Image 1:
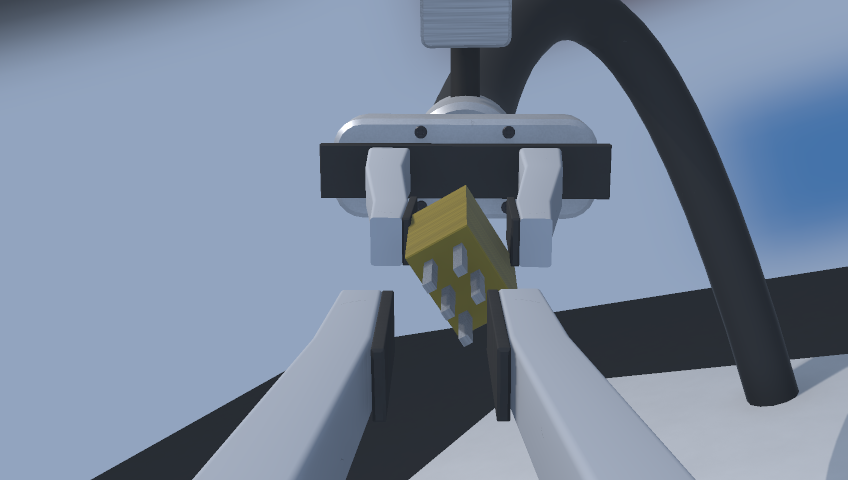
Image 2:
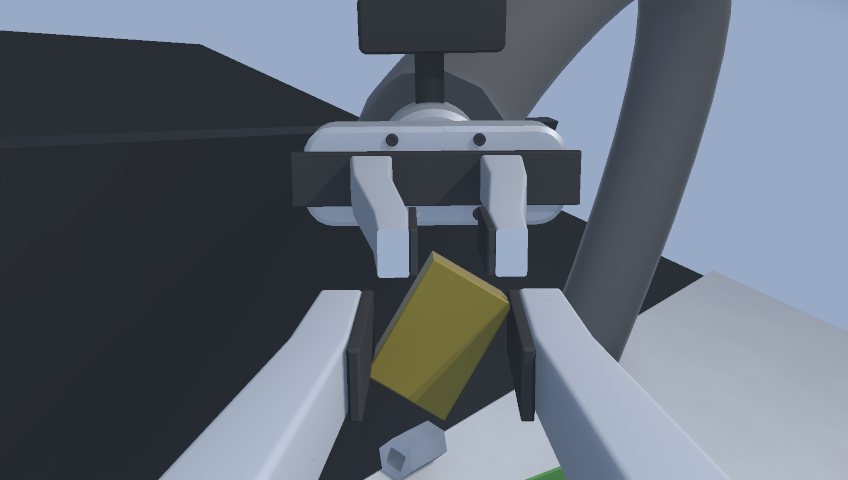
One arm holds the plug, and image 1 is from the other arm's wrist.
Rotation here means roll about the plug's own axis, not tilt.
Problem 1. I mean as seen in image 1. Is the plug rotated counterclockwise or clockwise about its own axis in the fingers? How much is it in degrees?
Counterclockwise, 31 deg

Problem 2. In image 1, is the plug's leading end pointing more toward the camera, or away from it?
Toward

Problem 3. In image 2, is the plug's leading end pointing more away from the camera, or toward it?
Away

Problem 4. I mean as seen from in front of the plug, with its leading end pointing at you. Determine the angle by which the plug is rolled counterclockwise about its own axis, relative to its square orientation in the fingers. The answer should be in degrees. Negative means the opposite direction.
31

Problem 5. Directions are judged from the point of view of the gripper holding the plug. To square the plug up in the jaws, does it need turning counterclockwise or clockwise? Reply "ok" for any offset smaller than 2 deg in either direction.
Counterclockwise
